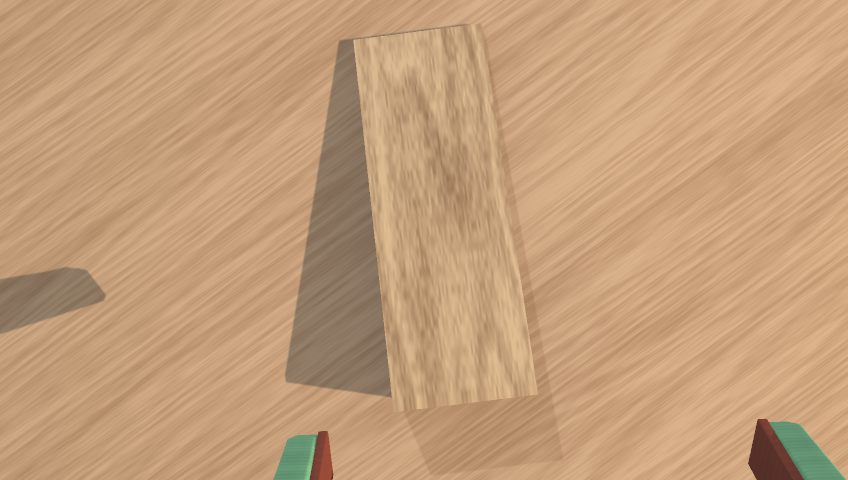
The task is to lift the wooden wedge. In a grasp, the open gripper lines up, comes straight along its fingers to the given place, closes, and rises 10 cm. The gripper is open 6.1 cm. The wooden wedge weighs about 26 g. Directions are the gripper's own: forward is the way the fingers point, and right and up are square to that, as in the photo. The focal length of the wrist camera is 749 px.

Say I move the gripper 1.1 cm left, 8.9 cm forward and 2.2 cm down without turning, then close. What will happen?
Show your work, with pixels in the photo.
Open fingertips: [333, 278] and [564, 270]
Their height above the table: 0.8 cm
Way in: clear.
The fingers overlap it by 1.4 cm from their tips.
Width at the pads: 3.6 cm
Once gripped, the pads press on it about 5° from head-on.
Weight: about 26 g
Center of mass: [445, 254]
The pads can hold that.
Answer: It's held firmly, and lifts cleanly.

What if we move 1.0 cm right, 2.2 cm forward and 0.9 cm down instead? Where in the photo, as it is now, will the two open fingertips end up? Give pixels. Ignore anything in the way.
[406, 400] and [753, 390]

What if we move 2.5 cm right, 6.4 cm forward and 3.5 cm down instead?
[477, 372] and [731, 364]

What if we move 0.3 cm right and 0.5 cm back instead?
[345, 476] and [783, 465]

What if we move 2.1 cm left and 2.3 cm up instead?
[154, 321] and [618, 307]
